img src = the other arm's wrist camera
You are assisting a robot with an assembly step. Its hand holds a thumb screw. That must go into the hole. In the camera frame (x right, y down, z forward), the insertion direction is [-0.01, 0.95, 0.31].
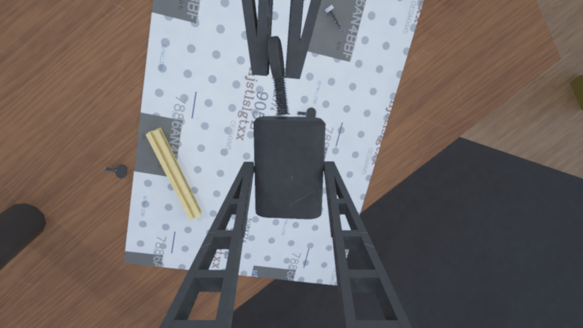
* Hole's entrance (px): [280, 118]
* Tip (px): [283, 115]
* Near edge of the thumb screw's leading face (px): [283, 116]
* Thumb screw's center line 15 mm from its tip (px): [277, 68]
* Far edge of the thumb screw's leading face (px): [283, 115]
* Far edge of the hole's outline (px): [281, 117]
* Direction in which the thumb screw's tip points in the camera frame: [0.10, 0.97, 0.21]
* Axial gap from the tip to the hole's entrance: 9 mm
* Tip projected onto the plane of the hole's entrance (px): [282, 143]
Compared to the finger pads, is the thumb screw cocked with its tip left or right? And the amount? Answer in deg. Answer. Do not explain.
11° right
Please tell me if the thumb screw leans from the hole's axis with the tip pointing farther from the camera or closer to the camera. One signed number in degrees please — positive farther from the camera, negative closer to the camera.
-6
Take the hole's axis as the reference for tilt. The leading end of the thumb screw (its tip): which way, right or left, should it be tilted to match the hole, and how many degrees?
Left, 7°
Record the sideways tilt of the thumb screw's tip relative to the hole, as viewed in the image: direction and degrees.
Right, 7°
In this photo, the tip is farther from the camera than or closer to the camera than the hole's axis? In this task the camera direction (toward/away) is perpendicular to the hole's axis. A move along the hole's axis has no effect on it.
Closer
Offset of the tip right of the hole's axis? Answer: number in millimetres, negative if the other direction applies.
1
